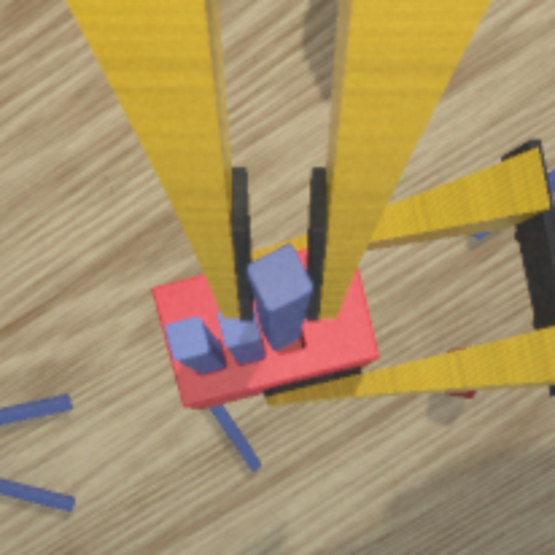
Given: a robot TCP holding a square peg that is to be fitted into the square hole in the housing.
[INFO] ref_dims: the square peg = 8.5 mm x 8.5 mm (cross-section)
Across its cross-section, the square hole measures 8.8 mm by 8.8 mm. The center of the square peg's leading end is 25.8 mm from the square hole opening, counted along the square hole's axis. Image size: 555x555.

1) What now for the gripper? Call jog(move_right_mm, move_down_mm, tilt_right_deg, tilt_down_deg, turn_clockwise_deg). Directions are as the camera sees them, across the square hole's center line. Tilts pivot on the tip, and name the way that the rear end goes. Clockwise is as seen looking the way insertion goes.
jog(2.5, -0.9, 0, 0, 13)
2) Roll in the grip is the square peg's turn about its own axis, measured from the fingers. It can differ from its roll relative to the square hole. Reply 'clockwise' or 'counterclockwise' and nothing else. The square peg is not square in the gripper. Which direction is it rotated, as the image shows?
counterclockwise
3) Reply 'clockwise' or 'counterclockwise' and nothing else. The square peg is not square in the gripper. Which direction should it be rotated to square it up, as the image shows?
clockwise
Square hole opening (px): (288, 336)
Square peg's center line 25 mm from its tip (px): (280, 319)
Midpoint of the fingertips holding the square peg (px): (279, 296)
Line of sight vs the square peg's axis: 5.7 degrees
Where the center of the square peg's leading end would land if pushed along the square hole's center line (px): (280, 339)
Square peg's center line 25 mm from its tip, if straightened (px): (280, 319)
